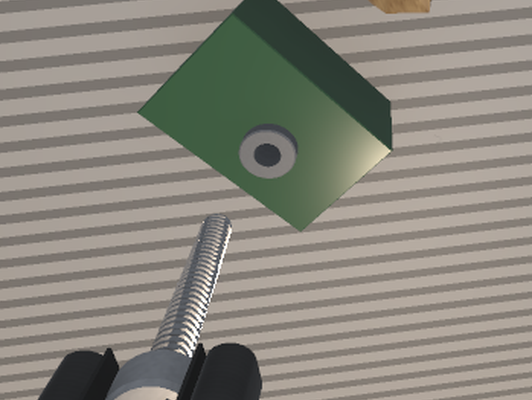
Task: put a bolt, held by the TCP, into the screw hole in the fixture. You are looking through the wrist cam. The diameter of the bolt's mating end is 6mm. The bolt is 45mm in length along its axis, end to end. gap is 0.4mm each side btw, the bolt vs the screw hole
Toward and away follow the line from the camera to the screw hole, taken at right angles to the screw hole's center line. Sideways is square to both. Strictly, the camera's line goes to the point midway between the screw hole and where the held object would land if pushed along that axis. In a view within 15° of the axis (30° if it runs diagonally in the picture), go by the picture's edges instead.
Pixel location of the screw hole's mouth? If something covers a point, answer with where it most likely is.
(267,155)

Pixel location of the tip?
(217,225)

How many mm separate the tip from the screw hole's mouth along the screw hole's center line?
26.4 mm

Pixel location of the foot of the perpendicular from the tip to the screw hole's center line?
(242,223)

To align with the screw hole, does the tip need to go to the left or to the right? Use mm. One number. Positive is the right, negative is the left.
4.4

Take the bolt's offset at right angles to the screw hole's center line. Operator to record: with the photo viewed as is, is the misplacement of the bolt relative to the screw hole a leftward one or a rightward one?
Leftward

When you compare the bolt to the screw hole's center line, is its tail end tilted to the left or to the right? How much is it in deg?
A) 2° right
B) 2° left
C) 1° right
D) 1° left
A

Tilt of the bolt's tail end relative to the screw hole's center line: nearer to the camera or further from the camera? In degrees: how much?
9° nearer

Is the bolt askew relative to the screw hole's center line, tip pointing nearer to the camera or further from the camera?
further

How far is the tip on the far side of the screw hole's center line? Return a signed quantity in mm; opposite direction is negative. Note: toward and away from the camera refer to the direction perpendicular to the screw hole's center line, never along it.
2.4

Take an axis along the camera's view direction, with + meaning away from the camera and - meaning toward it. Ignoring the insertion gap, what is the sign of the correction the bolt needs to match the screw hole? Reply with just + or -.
-
